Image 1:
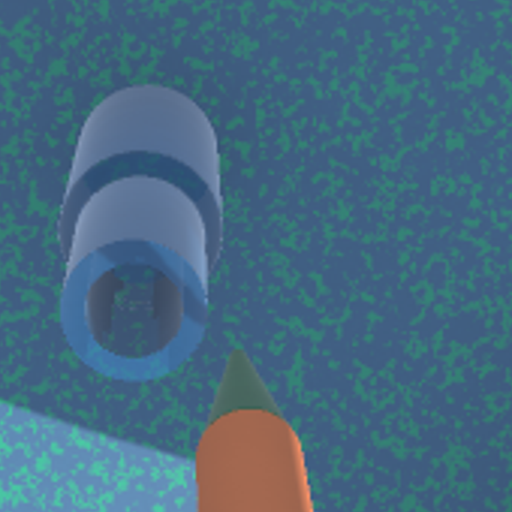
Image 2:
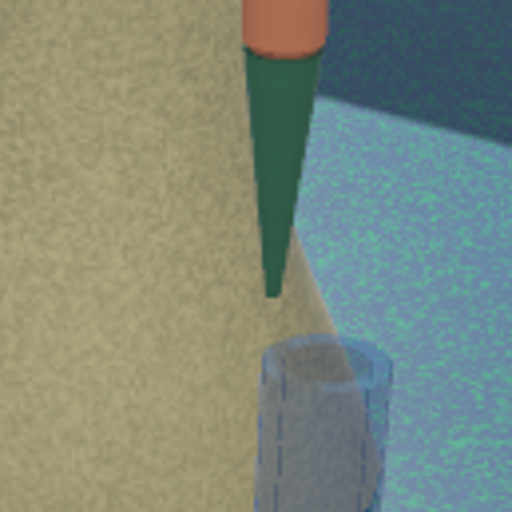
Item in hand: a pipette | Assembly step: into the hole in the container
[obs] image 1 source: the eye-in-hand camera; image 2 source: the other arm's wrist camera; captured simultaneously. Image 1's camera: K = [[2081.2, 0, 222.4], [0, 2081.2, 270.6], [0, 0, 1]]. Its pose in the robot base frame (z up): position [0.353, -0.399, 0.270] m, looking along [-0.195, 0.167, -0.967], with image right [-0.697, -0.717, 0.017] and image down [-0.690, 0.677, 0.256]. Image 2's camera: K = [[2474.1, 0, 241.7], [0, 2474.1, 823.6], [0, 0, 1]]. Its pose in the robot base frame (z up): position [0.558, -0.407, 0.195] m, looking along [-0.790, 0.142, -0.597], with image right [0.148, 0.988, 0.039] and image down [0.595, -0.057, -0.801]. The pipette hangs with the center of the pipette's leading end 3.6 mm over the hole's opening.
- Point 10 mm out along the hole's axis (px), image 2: (333, 276)
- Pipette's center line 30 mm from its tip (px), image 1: (249, 465)
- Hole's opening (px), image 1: (133, 310)

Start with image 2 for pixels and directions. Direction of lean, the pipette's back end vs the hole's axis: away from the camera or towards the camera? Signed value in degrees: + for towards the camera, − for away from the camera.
0

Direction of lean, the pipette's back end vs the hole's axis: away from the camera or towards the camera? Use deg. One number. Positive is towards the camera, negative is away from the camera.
0
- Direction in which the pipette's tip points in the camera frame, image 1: [-0.02, -0.26, 0.97]
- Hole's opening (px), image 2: (327, 362)
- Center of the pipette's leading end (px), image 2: (272, 295)
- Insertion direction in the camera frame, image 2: [-0.04, 0.80, 0.60]
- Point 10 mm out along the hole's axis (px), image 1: (131, 340)
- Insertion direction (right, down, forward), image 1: [-0.02, -0.26, 0.97]

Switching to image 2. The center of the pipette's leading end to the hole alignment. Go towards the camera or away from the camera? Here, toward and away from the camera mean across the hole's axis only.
Towards

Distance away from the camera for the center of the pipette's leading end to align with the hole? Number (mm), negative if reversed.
-8.5
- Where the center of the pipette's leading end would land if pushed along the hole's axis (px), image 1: (237, 346)
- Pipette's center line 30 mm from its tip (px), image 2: (284, 24)
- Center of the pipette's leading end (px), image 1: (238, 357)
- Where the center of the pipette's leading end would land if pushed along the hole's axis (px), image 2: (271, 325)

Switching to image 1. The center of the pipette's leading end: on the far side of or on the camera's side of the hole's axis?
Far side

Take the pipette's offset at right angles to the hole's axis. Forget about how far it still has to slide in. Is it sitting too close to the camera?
No
